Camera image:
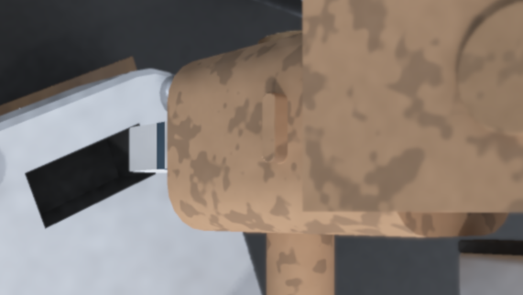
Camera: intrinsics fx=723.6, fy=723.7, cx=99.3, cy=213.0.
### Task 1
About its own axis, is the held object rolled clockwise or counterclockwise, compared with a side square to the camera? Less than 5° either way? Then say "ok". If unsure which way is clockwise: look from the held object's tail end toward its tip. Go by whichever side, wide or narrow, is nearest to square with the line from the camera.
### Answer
Clockwise

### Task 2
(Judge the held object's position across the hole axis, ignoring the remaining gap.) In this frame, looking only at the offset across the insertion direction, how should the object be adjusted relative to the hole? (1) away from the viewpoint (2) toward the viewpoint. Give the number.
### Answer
2

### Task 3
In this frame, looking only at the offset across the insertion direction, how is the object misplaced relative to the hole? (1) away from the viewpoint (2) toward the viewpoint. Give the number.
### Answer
1

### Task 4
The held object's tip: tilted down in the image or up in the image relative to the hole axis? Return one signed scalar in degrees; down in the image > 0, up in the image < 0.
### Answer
0

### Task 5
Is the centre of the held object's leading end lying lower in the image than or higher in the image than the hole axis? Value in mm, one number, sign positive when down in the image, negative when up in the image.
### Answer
-2

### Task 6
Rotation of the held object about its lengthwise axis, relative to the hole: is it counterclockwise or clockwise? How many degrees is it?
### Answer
Clockwise, 23°

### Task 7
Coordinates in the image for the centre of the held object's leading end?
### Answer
(181, 153)

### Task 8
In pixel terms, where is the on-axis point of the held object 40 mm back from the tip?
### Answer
(490, 120)

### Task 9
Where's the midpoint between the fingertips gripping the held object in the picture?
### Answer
(470, 129)

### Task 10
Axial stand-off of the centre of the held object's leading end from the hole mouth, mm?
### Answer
11 mm

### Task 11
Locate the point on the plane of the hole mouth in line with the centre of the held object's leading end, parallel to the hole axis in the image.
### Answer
(133, 158)
